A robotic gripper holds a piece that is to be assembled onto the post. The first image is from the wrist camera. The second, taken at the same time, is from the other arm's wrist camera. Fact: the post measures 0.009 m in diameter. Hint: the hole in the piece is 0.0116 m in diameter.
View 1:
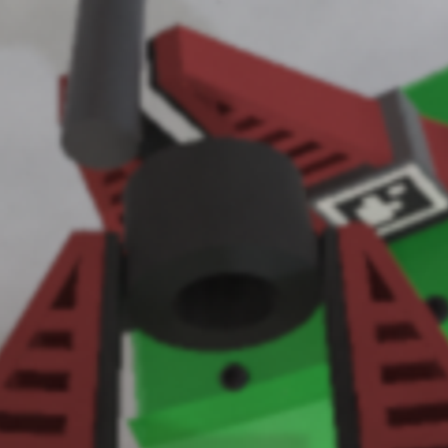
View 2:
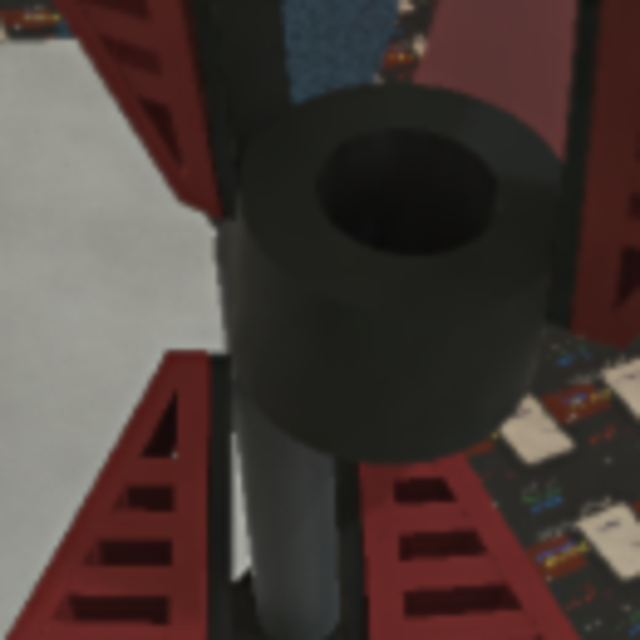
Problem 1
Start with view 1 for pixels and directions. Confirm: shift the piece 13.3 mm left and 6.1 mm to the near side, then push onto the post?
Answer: Not yet. Swing the piece's tail end 4.2 degrees left and 3.2 degrees to the far side, pivoting on its leading end. Then make that move, and push it straight on.
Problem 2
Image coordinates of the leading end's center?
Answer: (213, 195)
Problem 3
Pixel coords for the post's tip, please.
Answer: (98, 145)
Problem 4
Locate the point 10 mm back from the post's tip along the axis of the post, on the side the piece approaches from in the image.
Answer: (92, 215)
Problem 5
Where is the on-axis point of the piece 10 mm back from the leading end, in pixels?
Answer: (221, 262)
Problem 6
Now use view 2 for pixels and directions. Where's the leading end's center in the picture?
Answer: (384, 345)
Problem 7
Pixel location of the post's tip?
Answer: (272, 243)
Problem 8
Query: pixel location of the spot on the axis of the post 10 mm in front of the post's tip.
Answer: (265, 150)
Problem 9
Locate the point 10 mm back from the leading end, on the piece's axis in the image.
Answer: (399, 249)
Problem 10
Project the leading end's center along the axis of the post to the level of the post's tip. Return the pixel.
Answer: (383, 362)
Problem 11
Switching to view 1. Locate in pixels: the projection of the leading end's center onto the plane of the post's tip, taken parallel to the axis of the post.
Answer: (212, 182)
